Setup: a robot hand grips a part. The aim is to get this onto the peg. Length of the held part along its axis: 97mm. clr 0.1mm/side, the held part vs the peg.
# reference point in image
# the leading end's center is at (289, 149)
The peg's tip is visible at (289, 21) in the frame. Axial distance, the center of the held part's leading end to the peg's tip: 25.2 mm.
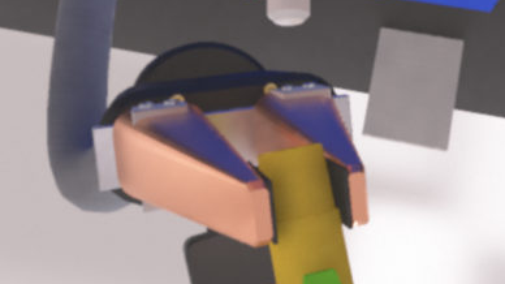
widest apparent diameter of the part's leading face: 66 px
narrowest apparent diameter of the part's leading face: 3 px
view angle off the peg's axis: 75°
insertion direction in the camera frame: [-0.03, -0.99, 0.16]
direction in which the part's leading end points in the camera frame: [-0.19, -0.97, 0.17]
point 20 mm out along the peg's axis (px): (292, 121)
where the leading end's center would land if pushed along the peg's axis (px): (285, 33)
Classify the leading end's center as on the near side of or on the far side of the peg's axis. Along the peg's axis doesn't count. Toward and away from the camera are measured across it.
far side
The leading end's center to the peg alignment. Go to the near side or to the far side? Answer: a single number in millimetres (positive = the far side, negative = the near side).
-9.4
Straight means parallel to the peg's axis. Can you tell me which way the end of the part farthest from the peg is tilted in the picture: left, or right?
Right
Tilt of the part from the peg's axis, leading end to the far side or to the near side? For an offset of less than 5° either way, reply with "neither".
neither
